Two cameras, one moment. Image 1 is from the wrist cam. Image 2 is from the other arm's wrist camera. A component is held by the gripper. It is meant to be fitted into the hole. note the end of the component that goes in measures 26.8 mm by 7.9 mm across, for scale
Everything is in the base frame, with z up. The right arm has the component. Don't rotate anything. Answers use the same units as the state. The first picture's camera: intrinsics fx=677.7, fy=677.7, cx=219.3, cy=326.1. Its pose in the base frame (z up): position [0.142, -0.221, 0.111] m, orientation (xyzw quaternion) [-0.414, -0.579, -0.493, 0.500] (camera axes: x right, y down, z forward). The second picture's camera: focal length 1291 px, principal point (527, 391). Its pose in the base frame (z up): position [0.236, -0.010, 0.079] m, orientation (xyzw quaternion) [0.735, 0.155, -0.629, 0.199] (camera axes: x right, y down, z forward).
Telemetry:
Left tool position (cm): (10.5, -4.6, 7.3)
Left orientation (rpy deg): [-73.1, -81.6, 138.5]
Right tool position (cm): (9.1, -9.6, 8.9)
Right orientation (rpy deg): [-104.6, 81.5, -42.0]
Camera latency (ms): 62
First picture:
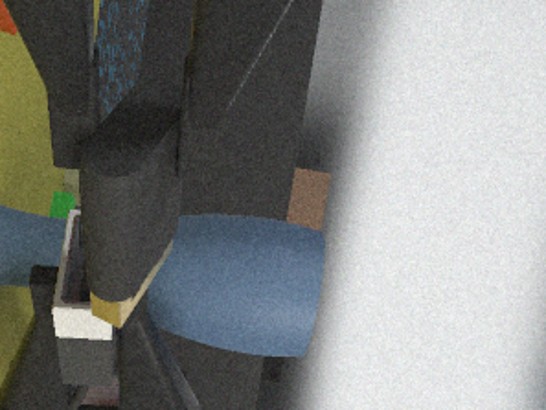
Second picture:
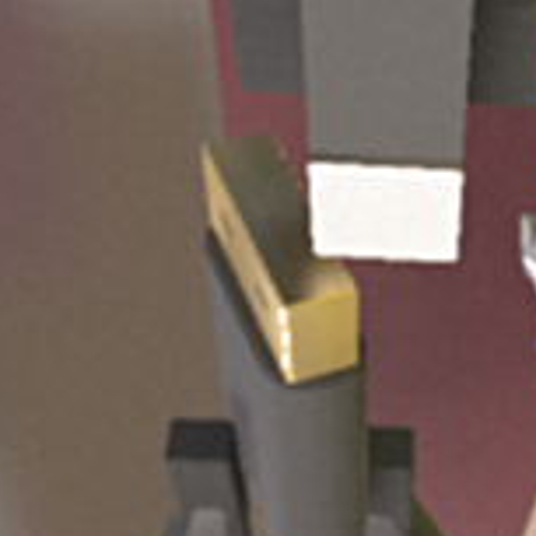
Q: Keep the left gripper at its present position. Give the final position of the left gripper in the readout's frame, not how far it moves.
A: (10.5, -4.6, 7.3)
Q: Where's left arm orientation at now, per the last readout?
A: [-73.1, -81.6, 138.5]
